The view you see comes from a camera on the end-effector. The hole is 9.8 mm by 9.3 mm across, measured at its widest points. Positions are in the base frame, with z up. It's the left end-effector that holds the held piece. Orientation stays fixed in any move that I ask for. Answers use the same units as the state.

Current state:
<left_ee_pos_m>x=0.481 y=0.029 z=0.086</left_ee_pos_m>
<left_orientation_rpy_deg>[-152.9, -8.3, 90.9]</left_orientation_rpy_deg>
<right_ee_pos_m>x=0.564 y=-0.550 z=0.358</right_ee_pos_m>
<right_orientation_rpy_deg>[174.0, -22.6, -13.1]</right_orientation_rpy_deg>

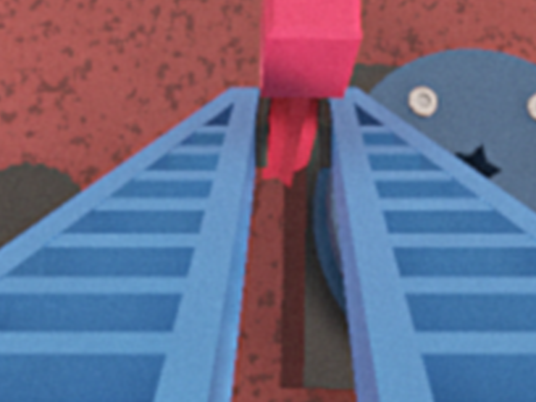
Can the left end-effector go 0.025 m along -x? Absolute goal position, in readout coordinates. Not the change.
x=0.456 y=0.029 z=0.086
